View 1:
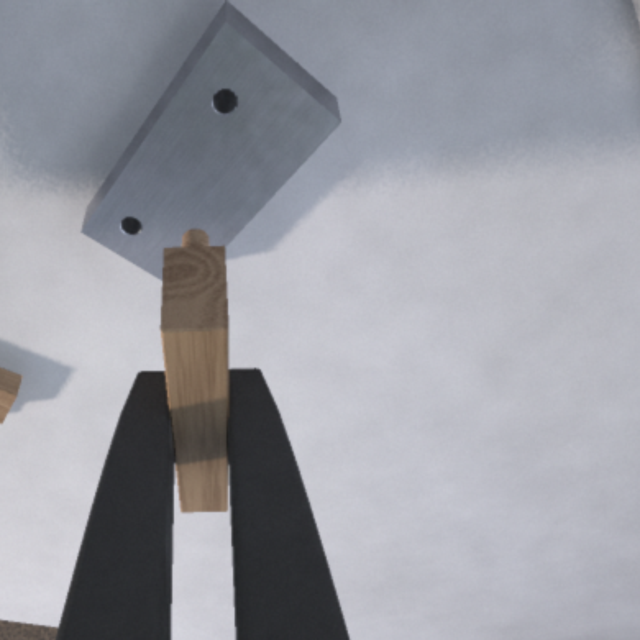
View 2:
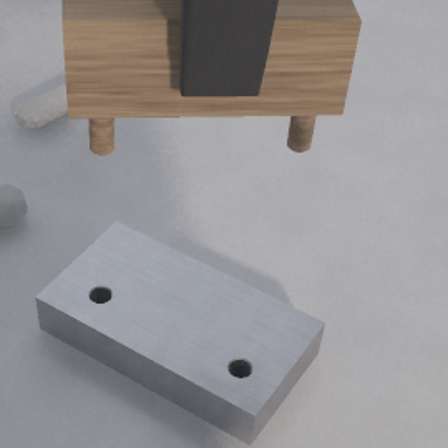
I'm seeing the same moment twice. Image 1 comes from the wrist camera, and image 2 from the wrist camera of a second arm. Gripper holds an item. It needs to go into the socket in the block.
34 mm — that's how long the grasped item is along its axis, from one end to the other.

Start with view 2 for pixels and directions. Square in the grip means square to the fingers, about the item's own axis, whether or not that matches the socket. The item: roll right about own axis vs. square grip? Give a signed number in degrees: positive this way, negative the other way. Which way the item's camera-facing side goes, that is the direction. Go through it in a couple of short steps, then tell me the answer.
Across its leading end, its midline runs from (90, 150) to (309, 146)
Square in the fingers, that would run from (90, 150) to (309, 146)
So it's rolled about 0°
Answer: 0

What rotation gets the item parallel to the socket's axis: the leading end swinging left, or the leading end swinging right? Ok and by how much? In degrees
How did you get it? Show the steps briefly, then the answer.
Leading end at (201, 148)
10 mm back along its center line: (203, 110)
If it were straight, that would be at (203, 111)
The difference has a component of 0.4 px right
At about 4.53 px/mm, that's 0.4 / 4.53 = 0.1 mm
Its tail end leans asin(0.1 / 10) = 1° that way, so its leading end points left
Answer: 1° right

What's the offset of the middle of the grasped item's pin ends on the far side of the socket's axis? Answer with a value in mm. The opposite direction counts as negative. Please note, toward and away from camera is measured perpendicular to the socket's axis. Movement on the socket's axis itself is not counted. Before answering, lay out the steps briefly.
View 2: leading end at (201, 148), socket at (168, 330)
View 1: leading end at (199, 321), socket at (173, 169)
Let g be the gap along the axis, d the offset away from view 2's camera, and s the offset to the right in view 2
s ≈ 6.1 mm
In view 2 it looks 41.8 mm out along the axis: 0.65 g + 0.76 d - 0.01 s = 41.8
In view 1 it looks 9.8 mm across the axis (right is positive): 1.0 d + 0.06 s = 9.8
Solving: g = 53.4 mm, d = 9.4 mm
Answer: 9.4

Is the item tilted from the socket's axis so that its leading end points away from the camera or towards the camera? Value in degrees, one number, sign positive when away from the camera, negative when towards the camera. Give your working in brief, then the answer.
If it were straight, the item would be seen about 52° from end-on
It's seen about 55° from end-on
Its tail end leans 55 - 52 = 3° away from the camera, so its leading end points towards the camera
Answer: -3

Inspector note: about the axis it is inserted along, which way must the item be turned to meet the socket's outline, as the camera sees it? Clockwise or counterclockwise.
clockwise

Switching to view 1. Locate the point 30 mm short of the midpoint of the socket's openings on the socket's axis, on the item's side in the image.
(166, 235)

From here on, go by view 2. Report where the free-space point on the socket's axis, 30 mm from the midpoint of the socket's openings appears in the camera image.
(170, 249)

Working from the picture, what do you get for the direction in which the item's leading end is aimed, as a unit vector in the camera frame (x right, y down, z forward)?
[-0.04, 0.67, 0.74]

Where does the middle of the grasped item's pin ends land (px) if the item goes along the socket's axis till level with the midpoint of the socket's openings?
(191, 305)

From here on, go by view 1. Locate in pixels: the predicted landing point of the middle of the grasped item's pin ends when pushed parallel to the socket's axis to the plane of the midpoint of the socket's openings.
(206, 193)
